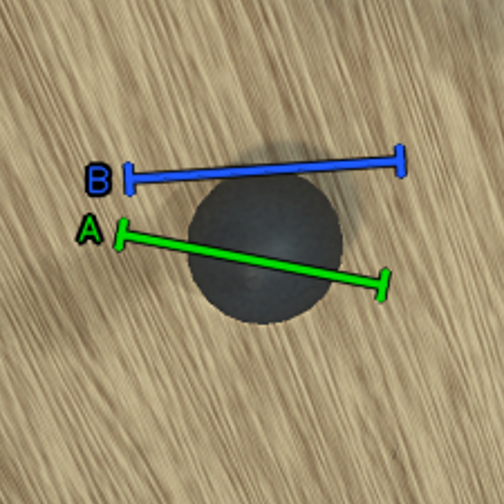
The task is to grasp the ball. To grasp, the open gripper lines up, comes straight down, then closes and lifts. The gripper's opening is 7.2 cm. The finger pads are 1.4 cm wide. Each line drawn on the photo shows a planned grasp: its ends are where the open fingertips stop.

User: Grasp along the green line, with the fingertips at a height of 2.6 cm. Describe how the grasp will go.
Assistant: It's held firmly, and lifts cleanly.
